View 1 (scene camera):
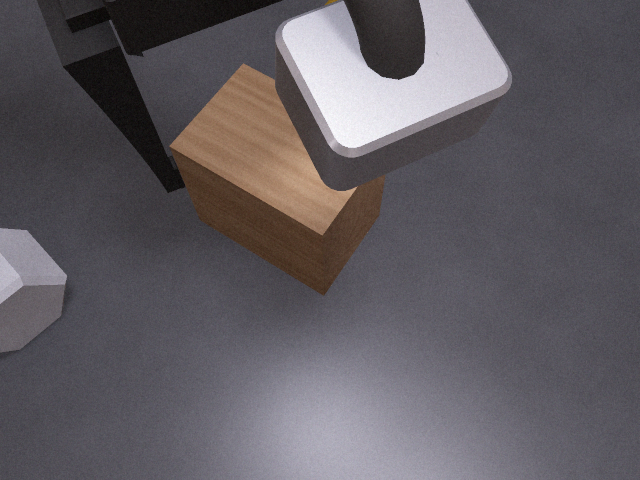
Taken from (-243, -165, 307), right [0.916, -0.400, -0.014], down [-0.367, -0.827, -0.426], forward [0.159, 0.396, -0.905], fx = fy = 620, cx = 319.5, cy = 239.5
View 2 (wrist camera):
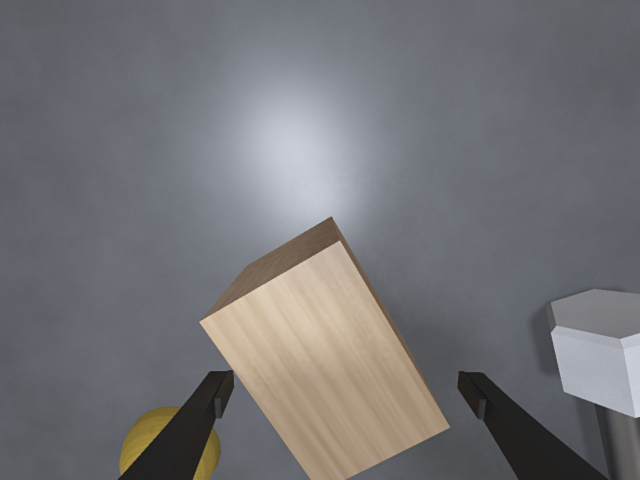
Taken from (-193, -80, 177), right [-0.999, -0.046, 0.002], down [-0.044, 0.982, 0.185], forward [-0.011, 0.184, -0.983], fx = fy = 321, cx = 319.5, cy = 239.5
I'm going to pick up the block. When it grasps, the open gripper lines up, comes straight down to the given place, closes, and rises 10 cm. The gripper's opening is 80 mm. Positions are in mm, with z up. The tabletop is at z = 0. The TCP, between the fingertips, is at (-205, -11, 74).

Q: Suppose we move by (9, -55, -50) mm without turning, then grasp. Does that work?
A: No.
